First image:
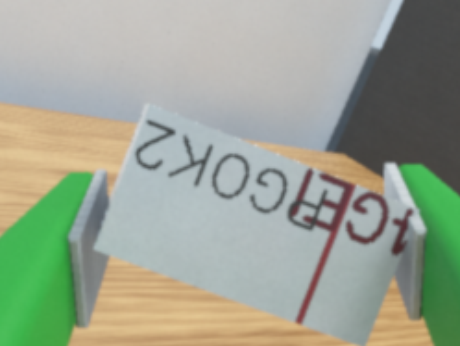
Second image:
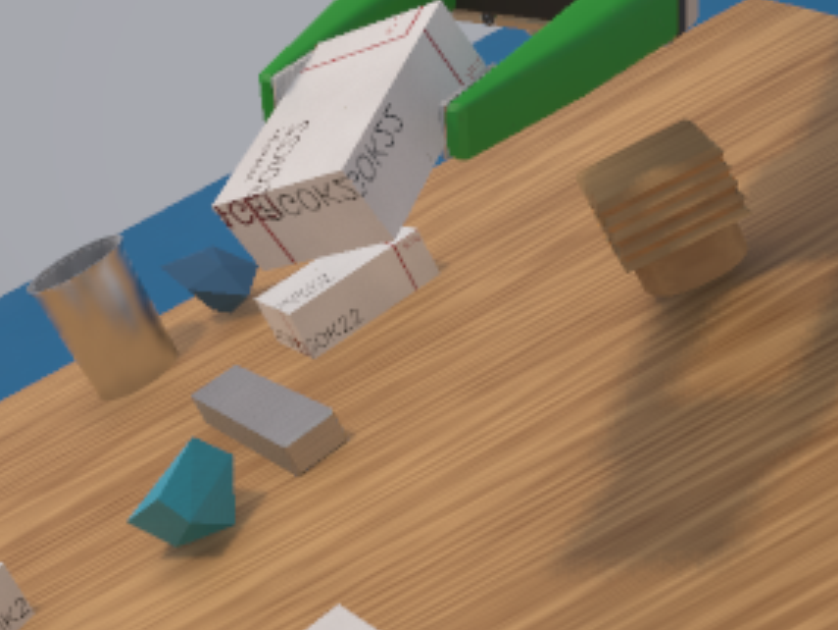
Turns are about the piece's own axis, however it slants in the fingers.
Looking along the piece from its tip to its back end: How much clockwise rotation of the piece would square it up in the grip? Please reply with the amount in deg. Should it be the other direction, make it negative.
23
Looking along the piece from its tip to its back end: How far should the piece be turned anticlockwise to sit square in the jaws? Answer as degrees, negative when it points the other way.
-23
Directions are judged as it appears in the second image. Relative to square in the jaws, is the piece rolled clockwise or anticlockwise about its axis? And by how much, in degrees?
Anticlockwise, 23 degrees
